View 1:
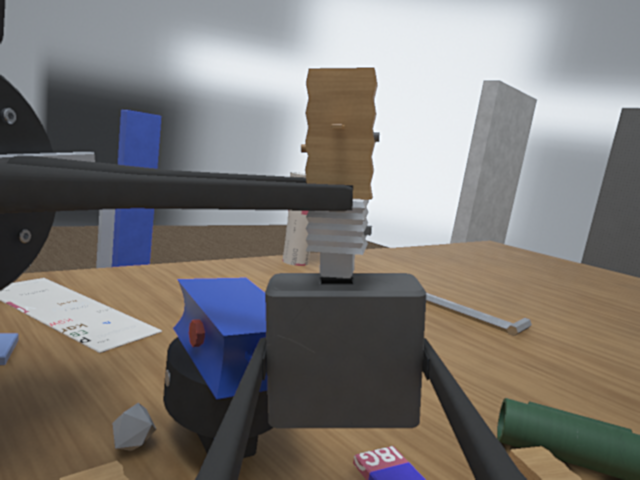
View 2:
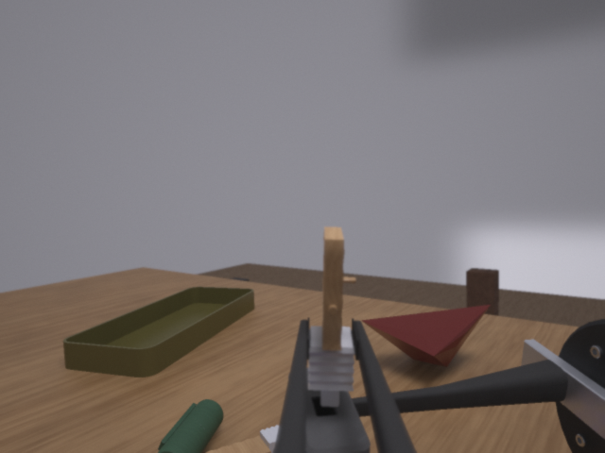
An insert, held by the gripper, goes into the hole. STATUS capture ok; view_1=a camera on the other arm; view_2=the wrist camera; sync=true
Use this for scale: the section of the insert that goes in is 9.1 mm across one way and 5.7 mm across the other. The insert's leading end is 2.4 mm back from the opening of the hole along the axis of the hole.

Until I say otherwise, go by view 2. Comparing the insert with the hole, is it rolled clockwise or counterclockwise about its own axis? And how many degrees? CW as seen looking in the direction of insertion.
11.2 degrees clockwise
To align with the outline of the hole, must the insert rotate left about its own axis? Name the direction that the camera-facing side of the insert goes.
No
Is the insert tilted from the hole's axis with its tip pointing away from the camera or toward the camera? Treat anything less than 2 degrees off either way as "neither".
neither
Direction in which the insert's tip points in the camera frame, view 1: [-0.02, 0.98, 0.21]
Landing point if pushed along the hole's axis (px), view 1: (337, 282)
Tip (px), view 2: (329, 398)
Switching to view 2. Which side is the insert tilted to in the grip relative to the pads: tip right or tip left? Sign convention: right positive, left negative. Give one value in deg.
0.0
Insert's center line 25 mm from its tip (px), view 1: (339, 186)
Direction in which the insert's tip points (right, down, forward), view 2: [-0.01, 0.98, 0.20]
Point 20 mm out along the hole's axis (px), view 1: (337, 212)
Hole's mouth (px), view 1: (336, 280)
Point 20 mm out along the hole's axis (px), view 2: (325, 349)
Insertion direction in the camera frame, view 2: [-0.01, 0.98, 0.22]
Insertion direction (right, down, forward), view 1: [0.00, 0.98, 0.21]
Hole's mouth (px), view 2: (324, 405)
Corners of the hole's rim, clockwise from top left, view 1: (320, 277), (352, 277), (353, 283), (320, 283)
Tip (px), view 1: (337, 274)
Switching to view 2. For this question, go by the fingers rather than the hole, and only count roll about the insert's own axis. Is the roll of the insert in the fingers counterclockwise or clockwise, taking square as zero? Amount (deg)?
1.2 degrees clockwise
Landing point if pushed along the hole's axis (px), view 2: (329, 405)
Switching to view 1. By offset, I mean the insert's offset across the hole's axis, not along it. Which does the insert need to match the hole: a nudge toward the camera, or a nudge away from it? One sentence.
It needs a nudge away from the camera.
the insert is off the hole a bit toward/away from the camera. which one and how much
toward, 2 mm
